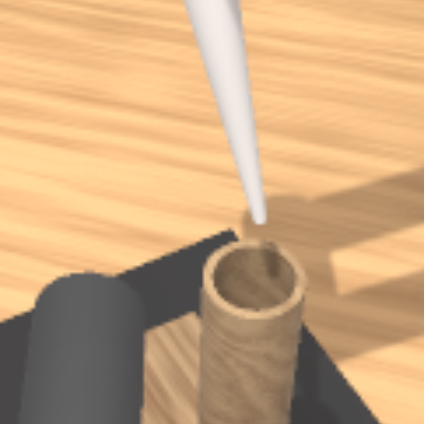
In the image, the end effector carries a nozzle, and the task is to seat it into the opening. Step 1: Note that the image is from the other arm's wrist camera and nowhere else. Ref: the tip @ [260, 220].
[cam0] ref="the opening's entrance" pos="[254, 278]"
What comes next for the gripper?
Tilt the nozzle's top 14° right and 14° towards the camera, pivoting on its tip. Then push it straight in.
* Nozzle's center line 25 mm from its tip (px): [221, 44]
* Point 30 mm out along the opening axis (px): [268, 113]
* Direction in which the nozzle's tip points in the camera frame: [0.25, 0.82, 0.52]
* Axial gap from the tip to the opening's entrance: 1.10 cm
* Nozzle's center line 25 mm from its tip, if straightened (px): [272, 71]
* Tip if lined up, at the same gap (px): [259, 222]
